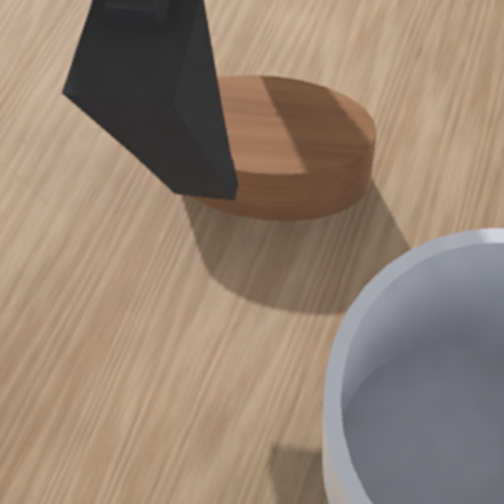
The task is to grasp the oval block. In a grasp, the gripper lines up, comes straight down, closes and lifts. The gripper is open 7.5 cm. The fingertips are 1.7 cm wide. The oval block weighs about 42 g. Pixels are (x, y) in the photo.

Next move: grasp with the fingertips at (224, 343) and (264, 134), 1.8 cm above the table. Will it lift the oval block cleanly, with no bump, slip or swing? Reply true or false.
false
